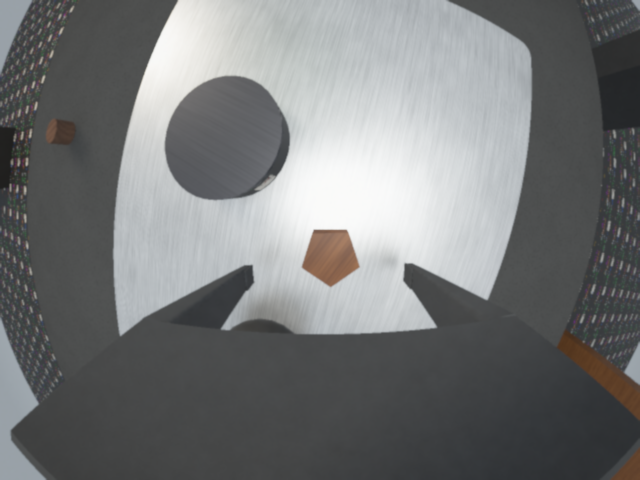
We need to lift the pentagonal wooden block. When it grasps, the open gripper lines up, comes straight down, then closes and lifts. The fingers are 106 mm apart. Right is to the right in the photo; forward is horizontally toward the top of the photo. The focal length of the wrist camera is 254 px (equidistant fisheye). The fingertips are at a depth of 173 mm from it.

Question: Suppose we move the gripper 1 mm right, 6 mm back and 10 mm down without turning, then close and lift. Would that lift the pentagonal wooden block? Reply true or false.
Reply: false

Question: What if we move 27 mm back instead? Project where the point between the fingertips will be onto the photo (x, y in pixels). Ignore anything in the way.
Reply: (328, 309)

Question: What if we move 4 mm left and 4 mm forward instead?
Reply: (323, 267)
